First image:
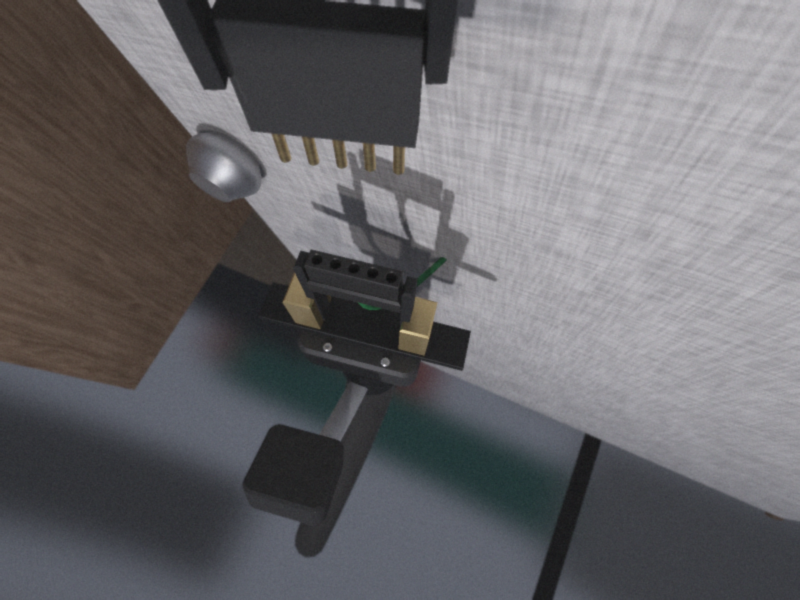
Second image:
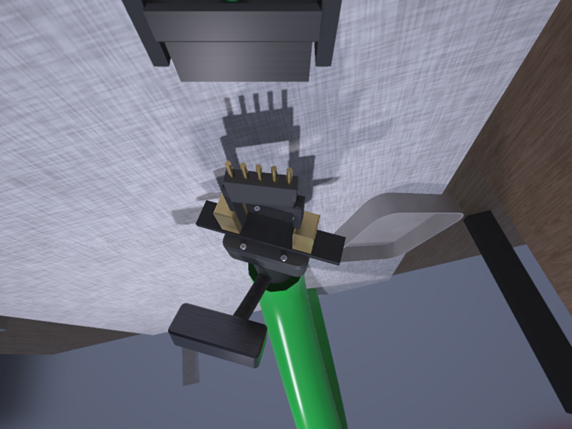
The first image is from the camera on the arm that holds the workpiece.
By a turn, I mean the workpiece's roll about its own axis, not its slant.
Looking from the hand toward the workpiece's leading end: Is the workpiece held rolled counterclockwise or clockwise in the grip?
Clockwise

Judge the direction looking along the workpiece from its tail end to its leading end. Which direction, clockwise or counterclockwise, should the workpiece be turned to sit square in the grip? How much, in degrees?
9° counterclockwise

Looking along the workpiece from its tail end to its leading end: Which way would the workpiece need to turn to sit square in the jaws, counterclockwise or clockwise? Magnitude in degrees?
9° counterclockwise

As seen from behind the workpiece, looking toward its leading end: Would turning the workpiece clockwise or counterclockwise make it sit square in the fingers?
Counterclockwise
